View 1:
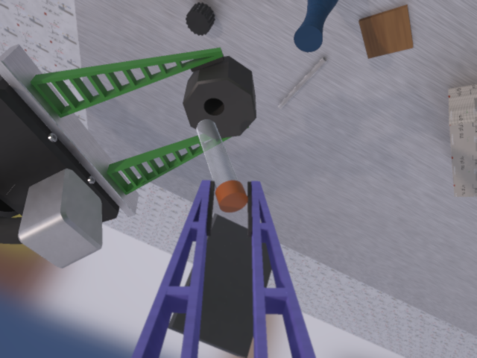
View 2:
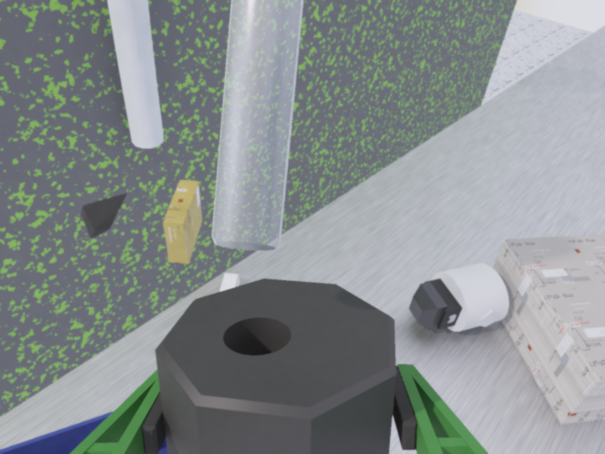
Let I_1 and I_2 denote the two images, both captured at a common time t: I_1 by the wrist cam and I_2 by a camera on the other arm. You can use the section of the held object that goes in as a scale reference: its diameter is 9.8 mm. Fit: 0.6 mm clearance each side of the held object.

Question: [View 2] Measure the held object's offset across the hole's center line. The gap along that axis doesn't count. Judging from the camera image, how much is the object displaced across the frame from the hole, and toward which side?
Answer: 1.3 mm toward the left
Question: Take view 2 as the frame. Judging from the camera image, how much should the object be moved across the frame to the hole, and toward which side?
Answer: 1.3 mm toward the right
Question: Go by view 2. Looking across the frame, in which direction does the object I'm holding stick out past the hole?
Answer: To the left.
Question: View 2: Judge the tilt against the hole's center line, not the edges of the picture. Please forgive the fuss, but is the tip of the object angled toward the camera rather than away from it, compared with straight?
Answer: Yes
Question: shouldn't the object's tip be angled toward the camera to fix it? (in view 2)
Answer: no
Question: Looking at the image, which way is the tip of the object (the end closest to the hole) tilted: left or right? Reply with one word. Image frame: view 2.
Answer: left
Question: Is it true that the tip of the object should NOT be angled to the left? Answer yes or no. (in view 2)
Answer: yes
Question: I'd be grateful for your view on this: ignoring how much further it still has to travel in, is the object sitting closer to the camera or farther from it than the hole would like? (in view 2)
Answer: closer
